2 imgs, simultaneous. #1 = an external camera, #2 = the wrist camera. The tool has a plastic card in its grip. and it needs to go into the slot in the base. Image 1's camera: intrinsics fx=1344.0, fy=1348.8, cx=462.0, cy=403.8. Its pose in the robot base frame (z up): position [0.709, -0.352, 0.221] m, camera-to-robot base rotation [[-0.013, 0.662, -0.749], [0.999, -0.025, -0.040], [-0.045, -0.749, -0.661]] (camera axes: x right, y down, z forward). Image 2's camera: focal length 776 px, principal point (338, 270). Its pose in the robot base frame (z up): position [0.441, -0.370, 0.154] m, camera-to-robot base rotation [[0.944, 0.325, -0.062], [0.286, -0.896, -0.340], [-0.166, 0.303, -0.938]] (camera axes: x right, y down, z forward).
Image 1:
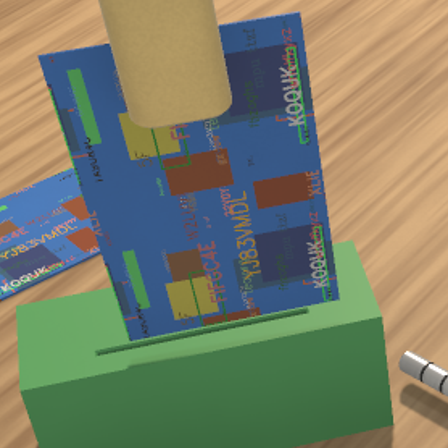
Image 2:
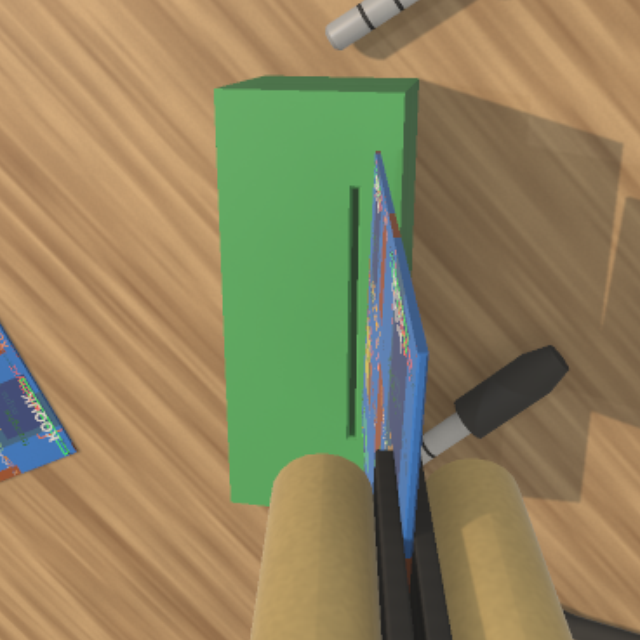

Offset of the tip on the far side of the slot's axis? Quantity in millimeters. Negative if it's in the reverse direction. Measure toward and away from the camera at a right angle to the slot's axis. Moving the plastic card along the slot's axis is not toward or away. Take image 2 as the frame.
-9.4
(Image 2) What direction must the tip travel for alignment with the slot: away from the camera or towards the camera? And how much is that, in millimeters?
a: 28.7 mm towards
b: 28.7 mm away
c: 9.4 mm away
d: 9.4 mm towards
c
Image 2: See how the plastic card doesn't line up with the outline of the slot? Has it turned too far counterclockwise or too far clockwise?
clockwise
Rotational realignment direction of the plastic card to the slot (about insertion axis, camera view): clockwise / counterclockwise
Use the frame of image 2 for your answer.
counterclockwise
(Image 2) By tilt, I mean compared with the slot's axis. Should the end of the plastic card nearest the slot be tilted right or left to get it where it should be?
right
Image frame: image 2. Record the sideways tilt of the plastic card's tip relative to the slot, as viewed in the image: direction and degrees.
Left, 9°
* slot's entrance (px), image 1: (203, 331)
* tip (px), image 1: (235, 319)
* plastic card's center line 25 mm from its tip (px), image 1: (219, 248)
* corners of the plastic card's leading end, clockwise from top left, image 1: (134, 338), (333, 298), (334, 301), (135, 340)
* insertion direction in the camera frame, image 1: [0.05, 0.75, 0.66]
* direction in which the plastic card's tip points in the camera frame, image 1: [0.02, 0.63, 0.77]
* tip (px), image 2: (370, 288)
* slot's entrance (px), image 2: (353, 319)
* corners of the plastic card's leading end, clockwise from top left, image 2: (374, 157), (379, 158), (366, 405), (362, 404)
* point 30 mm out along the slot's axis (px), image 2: (327, 384)
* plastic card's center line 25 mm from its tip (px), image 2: (375, 342)
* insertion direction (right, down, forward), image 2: [0.17, -0.30, 0.94]
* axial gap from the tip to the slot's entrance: 4.6 mm
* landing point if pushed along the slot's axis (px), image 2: (373, 281)
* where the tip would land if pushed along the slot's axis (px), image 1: (238, 333)
